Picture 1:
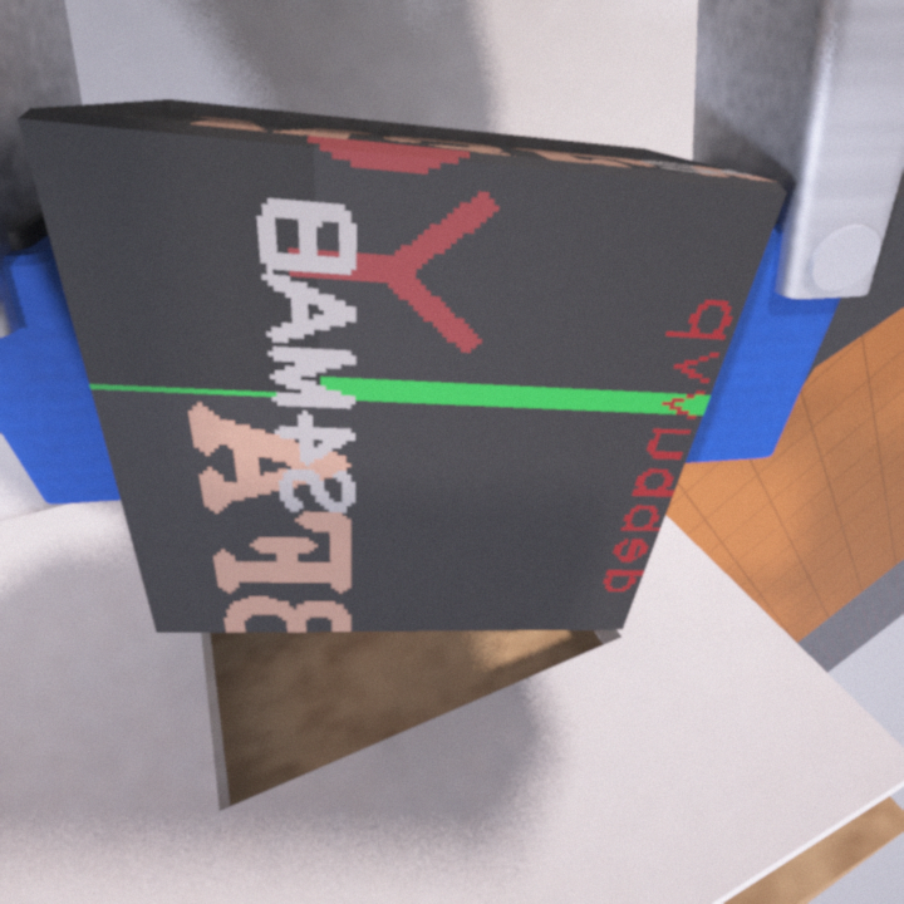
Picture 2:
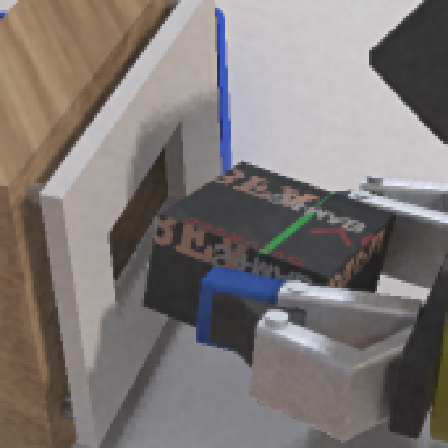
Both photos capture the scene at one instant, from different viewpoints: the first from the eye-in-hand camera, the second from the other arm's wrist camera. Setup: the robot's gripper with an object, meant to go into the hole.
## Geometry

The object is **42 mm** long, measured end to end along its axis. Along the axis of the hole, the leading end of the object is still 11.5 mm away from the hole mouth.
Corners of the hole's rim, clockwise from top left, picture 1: [198, 603], [518, 500], [622, 637], [219, 811]
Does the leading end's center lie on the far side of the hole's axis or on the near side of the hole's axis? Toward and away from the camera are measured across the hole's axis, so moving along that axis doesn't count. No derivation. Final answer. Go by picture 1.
Far side
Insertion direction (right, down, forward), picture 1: [0.01, 0.78, 0.63]
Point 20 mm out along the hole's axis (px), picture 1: [390, 504]
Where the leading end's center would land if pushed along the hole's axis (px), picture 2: [149, 220]
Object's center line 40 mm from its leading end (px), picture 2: [347, 287]
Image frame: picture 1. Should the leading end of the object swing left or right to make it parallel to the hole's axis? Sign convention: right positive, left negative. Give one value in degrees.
7
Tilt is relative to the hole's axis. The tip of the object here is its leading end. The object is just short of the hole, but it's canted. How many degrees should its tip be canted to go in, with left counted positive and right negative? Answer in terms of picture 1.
-7°
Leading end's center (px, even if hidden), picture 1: [399, 550]
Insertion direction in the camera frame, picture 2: [-0.91, -0.18, 0.38]
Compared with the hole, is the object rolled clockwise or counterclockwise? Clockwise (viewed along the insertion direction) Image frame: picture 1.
Clockwise
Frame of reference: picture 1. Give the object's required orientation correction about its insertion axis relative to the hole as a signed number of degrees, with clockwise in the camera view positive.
-19°
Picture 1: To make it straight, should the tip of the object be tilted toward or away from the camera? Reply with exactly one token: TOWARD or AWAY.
AWAY
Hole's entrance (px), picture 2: [150, 215]
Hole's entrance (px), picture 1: [403, 619]
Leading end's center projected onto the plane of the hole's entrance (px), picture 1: [406, 610]
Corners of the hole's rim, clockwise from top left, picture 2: [181, 119], [186, 199], [117, 316], [108, 233]
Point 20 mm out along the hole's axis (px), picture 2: [227, 231]
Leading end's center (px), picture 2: [193, 229]
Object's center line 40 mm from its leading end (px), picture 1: [423, 159]
